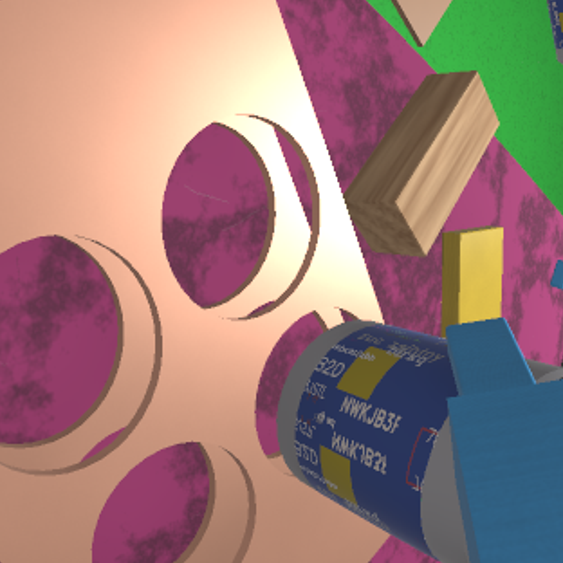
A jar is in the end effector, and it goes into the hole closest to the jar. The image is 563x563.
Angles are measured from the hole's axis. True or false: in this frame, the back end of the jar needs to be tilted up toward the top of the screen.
True
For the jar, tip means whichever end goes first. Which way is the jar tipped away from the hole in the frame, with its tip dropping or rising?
rising
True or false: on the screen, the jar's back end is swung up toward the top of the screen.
False
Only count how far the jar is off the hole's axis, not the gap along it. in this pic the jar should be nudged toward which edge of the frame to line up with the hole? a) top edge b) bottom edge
a
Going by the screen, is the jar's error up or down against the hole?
The error is down on the screen.
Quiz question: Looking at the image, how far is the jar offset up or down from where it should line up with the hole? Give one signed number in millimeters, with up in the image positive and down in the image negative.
-1.2 mm
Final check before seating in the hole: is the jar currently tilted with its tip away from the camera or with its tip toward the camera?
It is tilted with its tip 9° away from the camera.
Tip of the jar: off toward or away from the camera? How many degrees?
Away, 9°
